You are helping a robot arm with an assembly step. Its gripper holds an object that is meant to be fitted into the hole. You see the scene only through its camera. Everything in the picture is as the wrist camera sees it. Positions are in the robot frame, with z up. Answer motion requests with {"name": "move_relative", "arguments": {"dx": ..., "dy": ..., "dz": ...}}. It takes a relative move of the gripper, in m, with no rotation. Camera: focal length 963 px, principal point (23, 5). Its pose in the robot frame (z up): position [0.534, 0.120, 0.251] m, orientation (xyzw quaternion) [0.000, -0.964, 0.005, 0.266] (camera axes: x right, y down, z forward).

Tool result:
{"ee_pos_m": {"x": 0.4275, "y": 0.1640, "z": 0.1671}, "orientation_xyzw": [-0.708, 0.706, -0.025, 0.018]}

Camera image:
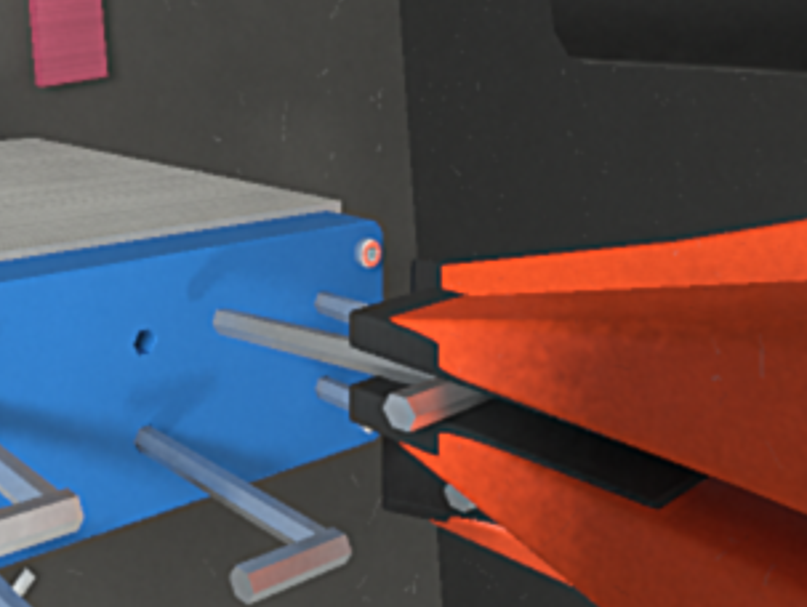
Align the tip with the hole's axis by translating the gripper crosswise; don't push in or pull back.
{"name": "move_relative", "arguments": {"dx": 0.0071, "dy": 0.0049, "dz": 0.0000}}
